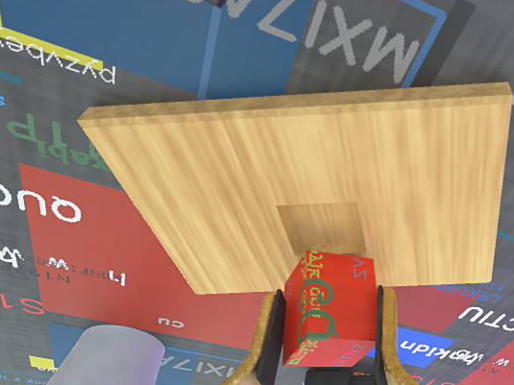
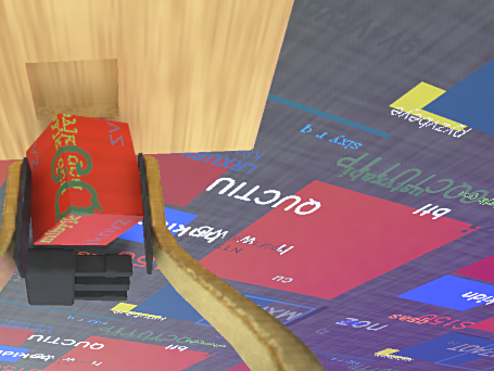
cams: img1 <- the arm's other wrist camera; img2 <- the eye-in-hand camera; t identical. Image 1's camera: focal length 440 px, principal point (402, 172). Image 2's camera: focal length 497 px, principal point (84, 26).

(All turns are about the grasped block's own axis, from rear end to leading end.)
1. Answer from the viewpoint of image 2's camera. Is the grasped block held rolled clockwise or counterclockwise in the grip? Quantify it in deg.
32° clockwise
